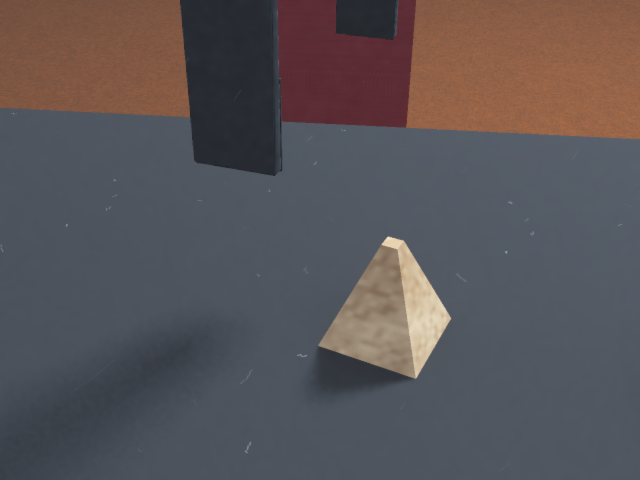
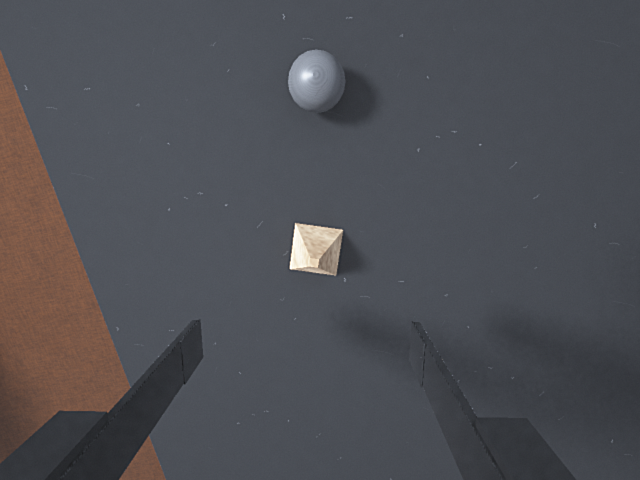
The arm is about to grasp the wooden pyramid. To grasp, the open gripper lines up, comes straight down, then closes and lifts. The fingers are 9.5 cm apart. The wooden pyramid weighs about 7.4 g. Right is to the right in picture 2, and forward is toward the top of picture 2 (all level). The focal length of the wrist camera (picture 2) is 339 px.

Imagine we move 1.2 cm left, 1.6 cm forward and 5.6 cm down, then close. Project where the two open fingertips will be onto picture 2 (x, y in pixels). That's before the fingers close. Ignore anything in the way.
[213, 270] and [369, 271]

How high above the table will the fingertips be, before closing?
1.8 cm

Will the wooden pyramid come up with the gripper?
Yes

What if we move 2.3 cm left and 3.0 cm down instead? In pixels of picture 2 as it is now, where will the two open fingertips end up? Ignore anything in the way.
[180, 311] and [354, 313]

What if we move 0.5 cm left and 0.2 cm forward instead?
[190, 334] and [399, 337]
